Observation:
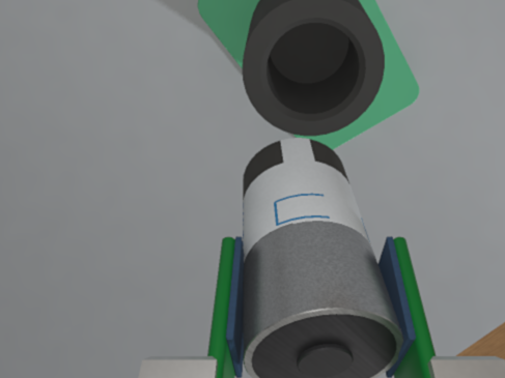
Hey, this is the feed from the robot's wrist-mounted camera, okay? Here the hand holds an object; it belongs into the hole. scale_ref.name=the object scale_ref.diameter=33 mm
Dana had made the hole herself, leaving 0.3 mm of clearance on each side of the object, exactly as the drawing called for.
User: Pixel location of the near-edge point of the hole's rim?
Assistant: x=309, y=24
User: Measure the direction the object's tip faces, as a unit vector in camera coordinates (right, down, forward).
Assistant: [-0.08, -0.64, 0.76]
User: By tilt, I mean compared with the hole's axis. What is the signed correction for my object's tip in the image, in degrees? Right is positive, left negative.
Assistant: 4°
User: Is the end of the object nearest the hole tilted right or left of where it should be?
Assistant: left
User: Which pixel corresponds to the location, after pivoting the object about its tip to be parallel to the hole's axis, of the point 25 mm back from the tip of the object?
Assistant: x=296, y=236
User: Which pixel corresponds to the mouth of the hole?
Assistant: x=313, y=73
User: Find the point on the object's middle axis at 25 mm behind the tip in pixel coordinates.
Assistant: x=303, y=236
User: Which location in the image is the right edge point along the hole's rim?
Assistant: x=360, y=68
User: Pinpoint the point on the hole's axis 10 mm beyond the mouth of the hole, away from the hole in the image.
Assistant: x=314, y=85
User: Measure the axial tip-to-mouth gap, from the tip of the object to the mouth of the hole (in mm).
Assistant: 37
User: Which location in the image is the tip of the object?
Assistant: x=294, y=182
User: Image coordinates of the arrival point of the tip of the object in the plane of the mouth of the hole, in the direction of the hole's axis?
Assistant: x=291, y=126
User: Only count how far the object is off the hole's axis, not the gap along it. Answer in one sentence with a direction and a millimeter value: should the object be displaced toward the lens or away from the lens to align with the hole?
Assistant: It should be displaced 20 mm toward the lens.
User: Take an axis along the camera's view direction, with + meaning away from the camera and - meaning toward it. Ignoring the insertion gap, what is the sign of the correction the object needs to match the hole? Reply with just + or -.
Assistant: -
